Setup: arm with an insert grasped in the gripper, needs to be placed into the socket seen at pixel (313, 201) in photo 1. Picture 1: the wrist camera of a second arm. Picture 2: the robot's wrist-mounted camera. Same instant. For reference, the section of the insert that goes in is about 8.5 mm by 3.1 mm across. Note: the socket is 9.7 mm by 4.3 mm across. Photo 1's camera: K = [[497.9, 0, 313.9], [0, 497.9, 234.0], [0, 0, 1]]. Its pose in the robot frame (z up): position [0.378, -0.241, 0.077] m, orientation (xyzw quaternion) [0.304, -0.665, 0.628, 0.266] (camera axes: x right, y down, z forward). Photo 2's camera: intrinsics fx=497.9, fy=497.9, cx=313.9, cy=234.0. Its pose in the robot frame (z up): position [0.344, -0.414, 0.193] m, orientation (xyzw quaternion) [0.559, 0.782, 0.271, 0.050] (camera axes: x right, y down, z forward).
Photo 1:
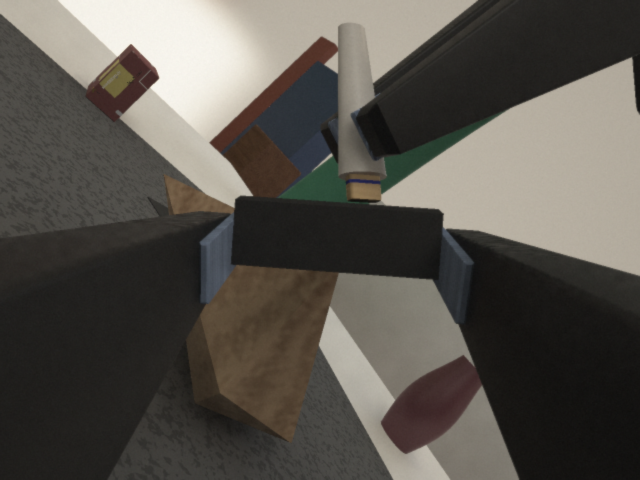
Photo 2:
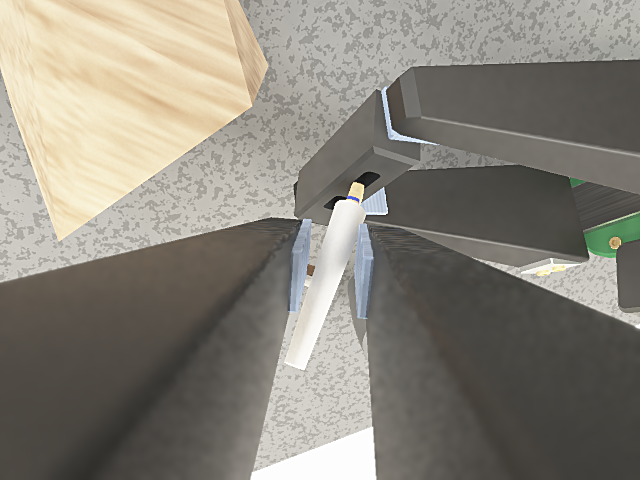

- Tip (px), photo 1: [364, 200]
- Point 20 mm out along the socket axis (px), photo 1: [319, 117]
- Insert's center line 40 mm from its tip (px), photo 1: [353, 48]
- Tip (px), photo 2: [357, 190]
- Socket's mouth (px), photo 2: [336, 203]
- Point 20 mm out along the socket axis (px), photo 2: [330, 273]
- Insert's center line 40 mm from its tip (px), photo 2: [302, 341]
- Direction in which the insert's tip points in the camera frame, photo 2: [0.34, -0.89, 0.30]
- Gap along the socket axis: 0.9 mm
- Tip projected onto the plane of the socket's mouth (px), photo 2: [358, 186]
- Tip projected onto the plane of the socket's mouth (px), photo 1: [364, 204]
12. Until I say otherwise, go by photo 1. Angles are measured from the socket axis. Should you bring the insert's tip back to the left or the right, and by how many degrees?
The left, 8°
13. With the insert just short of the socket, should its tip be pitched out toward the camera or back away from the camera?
Back away from the camera
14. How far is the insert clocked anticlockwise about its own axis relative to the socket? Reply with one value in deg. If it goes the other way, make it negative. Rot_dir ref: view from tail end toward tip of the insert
25
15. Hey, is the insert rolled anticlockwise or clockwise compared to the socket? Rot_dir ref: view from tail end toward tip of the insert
Anticlockwise
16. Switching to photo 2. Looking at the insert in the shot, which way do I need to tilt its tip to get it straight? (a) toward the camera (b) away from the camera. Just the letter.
b
